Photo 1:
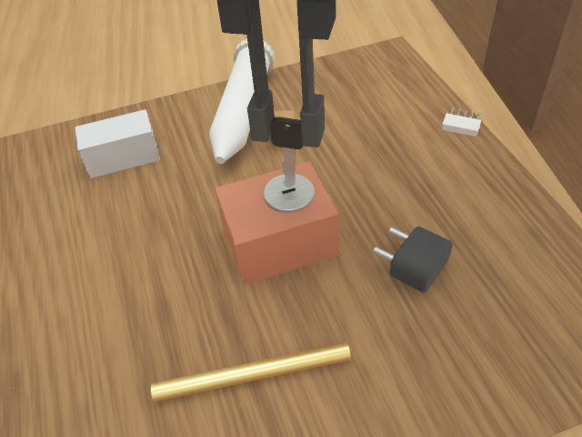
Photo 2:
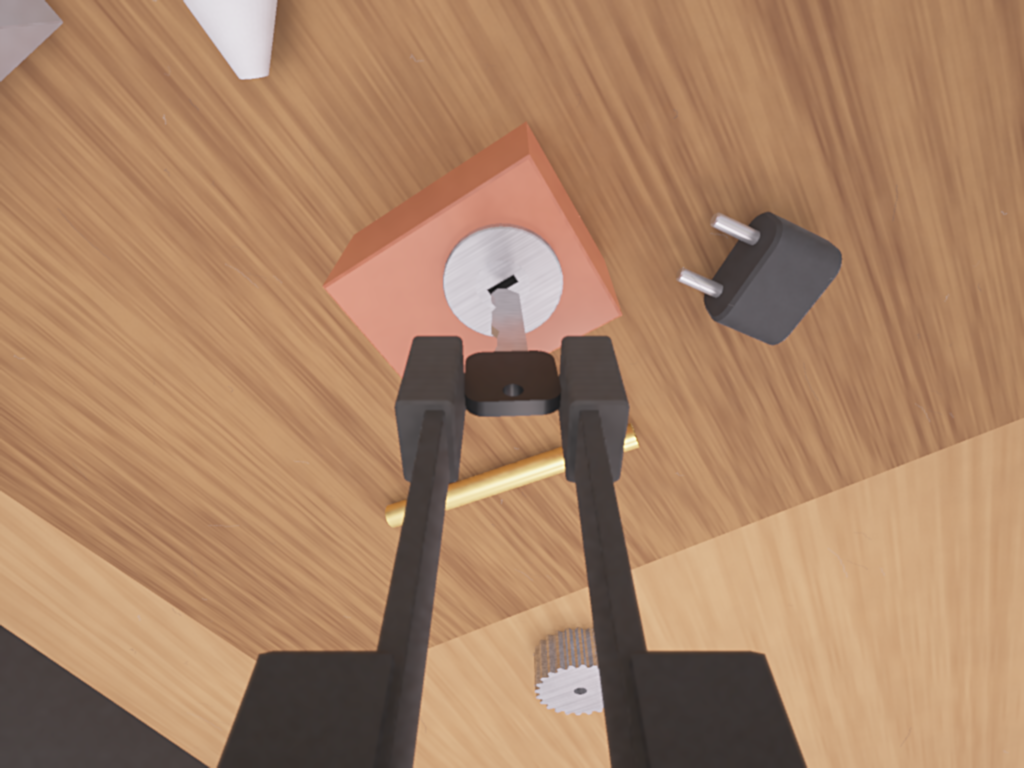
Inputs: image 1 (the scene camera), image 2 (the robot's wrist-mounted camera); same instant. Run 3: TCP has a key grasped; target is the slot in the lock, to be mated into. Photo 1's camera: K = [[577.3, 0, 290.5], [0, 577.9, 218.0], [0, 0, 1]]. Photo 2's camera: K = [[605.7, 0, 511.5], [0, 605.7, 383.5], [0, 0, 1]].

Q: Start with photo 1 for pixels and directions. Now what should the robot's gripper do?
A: Tilt the key's tail end 3° to the left, pivoting on its tip. Turn it 32° anticlockwise, as seen from its tail end. Then push it straight in.
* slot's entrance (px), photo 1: x=288, y=191
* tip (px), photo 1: x=288, y=185
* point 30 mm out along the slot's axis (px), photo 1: x=285, y=153
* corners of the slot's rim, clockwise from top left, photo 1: x=281, y=191, x=294, y=187, x=296, y=190, x=283, y=194
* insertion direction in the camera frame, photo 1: [0.06, 0.67, 0.74]
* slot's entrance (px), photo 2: x=502, y=285
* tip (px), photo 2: x=502, y=293
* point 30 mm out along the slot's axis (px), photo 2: x=500, y=344
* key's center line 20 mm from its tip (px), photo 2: x=506, y=331
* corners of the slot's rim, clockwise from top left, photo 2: x=486, y=289, x=513, y=273, x=519, y=282, x=491, y=297
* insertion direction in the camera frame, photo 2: [0.00, -0.56, 0.83]
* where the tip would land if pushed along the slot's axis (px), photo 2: x=502, y=285
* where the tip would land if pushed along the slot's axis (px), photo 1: x=288, y=191
